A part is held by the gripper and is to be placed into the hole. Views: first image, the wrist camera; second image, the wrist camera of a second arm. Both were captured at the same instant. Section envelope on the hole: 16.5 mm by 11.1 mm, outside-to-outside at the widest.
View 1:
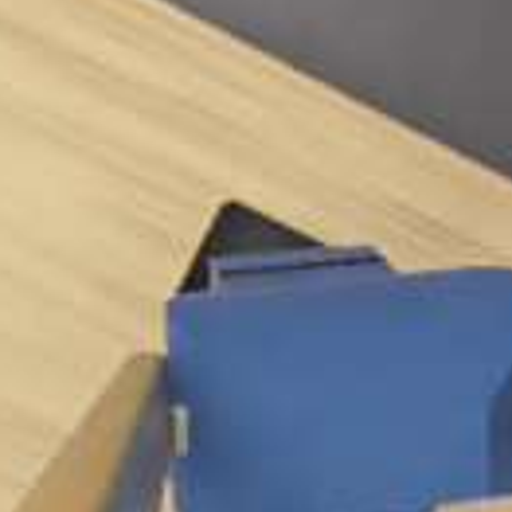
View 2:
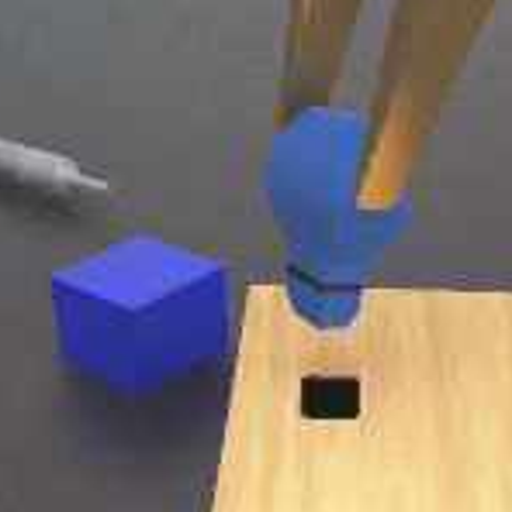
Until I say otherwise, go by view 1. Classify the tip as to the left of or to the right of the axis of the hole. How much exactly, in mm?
1.0 mm left

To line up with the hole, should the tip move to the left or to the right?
Right

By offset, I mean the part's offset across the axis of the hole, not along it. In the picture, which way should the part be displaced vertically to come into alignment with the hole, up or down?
Down

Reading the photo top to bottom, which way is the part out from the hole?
Toward the top

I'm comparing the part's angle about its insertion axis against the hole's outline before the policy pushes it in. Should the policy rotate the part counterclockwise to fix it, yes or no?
No.

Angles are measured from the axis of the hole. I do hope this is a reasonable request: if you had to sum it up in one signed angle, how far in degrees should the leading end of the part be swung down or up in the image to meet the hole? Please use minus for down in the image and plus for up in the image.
-10°

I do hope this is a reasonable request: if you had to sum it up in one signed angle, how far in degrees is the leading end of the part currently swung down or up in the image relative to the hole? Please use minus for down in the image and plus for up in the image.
+10°
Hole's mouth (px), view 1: (275, 287)
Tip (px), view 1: (283, 286)
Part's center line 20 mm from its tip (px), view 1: (336, 365)
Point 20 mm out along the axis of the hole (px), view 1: (296, 319)
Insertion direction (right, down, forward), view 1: [-0.15, 0.06, 0.99]
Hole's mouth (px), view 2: (329, 396)
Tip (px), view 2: (320, 320)
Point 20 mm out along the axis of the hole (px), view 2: (330, 308)
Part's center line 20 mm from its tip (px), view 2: (331, 217)
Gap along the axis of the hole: 18.5 mm
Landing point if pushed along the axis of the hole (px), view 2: (320, 401)
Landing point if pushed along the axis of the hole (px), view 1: (265, 260)
